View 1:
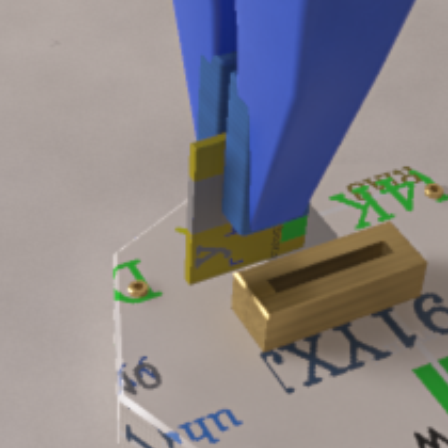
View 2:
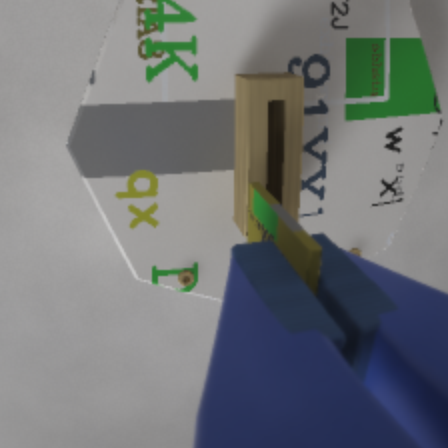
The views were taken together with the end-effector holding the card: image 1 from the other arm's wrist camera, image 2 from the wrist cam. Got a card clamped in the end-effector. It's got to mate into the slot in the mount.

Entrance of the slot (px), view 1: [331, 266]
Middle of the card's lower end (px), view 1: [244, 263]
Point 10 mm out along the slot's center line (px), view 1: [337, 226]
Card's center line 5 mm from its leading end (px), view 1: [246, 243]
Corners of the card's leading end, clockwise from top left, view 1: [184, 279], [298, 241], [303, 248], [189, 286]
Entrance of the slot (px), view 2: [275, 160]
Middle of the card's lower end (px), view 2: [252, 234]
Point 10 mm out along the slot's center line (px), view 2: [292, 174]
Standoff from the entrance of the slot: 2.3 mm
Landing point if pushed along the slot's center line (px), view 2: [249, 230]
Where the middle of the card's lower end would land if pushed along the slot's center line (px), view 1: [244, 272]
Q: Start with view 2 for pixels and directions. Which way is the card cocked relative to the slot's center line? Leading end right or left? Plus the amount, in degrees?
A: 0°
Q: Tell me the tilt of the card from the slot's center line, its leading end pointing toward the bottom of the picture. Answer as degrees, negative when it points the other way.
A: 0
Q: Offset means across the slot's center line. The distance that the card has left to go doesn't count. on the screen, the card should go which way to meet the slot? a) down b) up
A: b
